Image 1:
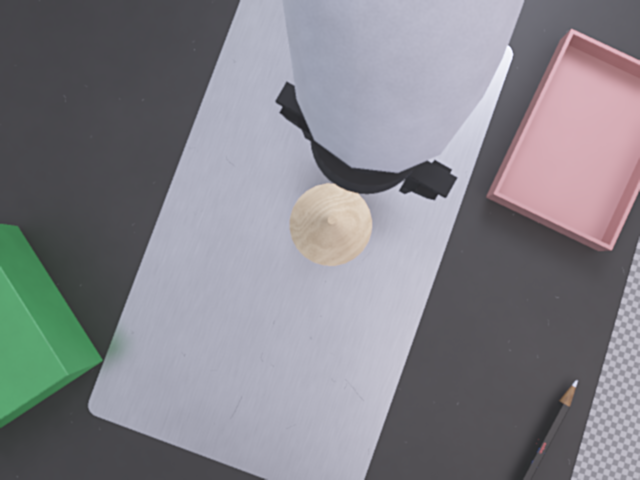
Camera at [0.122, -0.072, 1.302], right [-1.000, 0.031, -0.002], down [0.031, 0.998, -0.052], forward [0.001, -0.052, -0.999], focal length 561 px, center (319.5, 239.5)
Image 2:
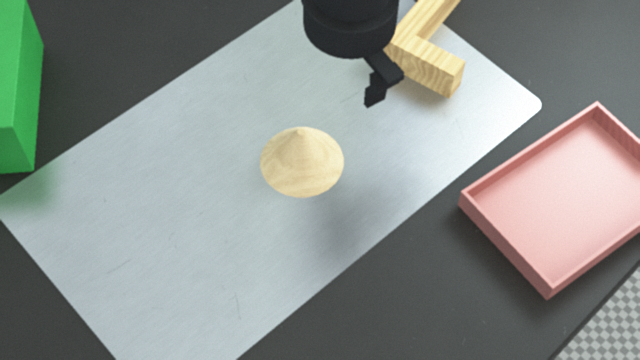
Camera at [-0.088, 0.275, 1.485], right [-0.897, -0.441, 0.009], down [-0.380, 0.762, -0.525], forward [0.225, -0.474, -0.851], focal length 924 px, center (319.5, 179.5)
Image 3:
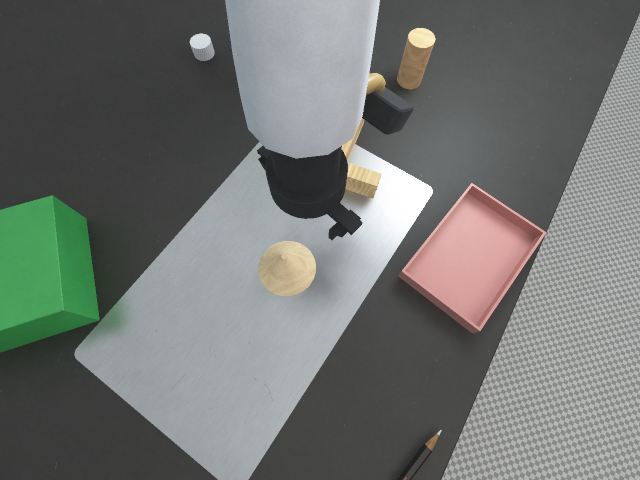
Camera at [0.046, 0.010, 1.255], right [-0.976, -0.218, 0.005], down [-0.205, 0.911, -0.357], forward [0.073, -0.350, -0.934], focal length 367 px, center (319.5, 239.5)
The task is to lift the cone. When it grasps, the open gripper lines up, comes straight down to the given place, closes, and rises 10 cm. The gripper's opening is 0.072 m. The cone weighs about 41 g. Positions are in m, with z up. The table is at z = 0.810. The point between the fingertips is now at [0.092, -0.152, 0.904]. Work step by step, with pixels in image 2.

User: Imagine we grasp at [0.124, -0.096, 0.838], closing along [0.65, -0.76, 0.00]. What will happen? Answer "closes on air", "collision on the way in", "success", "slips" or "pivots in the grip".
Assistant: Open fingertips: [272, 117] and [292, 186]
Their height above the table: 0.028 m
Way in: clear.
The fingers overlap it by 0.008 m from their tips.
They meet a corner or a slope.
That's too steep for friction to hold.
Answer: slips
